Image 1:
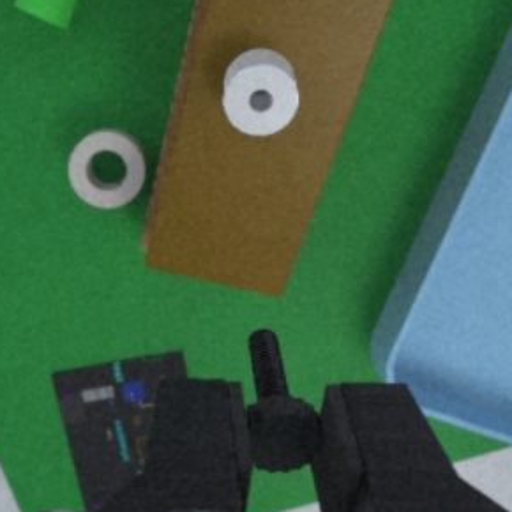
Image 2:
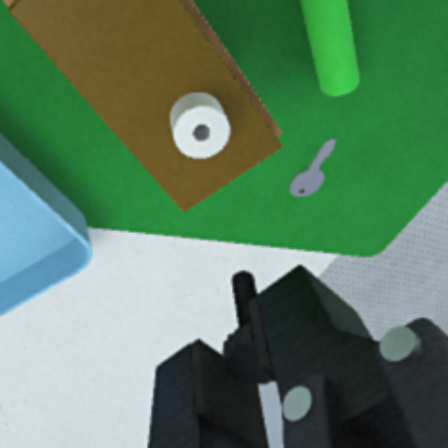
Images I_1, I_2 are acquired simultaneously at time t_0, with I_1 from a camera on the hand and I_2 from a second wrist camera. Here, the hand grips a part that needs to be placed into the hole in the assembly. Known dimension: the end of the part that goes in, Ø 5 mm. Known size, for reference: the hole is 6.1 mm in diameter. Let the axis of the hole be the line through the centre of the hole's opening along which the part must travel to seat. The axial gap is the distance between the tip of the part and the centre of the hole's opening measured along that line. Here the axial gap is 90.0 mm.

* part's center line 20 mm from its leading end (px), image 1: [279, 431]
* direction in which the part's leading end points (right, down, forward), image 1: [0.00, -0.55, 0.84]
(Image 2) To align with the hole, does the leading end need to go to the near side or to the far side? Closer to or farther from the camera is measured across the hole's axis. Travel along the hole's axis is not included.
far side
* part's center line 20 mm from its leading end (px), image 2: [256, 352]
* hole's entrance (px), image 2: [201, 133]
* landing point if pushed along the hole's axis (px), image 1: [252, 128]
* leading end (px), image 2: [242, 279]
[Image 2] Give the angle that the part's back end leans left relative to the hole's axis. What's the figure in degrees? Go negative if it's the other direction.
5.2
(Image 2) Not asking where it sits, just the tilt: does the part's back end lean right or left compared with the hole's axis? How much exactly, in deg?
left, 5.2°
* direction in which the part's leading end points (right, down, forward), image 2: [0.00, -0.55, 0.84]
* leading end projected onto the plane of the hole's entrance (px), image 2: [189, 116]
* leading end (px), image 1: [262, 339]
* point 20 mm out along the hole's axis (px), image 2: [210, 158]
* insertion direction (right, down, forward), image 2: [-0.08, -0.50, 0.86]
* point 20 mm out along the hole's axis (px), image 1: [263, 131]
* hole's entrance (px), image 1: [260, 101]
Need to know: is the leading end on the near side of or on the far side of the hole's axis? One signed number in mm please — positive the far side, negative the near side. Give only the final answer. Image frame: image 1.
7
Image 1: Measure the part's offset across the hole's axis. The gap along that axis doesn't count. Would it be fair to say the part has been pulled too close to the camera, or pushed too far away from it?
pushed
